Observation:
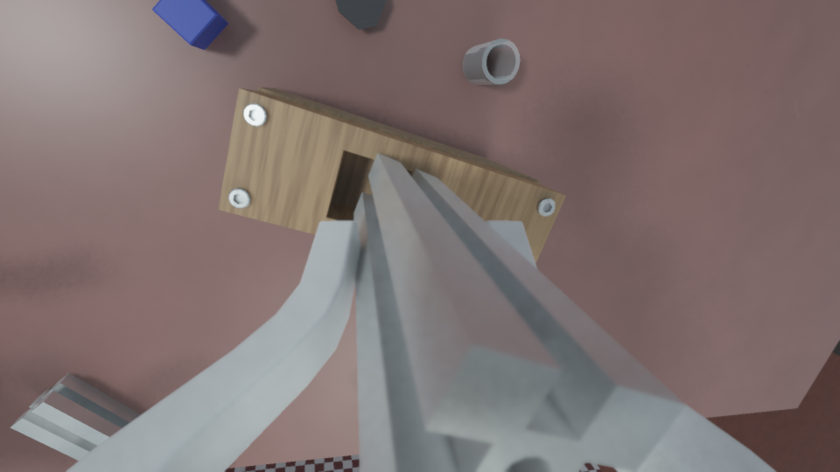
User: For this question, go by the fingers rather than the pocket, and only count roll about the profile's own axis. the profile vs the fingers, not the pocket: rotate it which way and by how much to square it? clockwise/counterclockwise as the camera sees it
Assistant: counterclockwise, 24°
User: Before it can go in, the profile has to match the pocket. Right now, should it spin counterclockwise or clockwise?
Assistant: counterclockwise
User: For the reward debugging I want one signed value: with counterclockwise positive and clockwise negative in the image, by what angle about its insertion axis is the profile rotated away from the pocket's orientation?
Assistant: -5°
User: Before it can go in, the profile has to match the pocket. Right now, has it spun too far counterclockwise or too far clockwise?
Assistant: clockwise
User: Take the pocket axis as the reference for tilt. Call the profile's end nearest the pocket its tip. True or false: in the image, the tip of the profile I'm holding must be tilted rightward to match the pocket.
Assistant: True
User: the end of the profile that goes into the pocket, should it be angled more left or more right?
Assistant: right
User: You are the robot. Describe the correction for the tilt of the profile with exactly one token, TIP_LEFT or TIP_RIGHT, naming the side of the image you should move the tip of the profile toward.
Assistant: TIP_RIGHT
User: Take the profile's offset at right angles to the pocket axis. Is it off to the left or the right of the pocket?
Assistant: right
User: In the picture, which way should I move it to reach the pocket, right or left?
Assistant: left
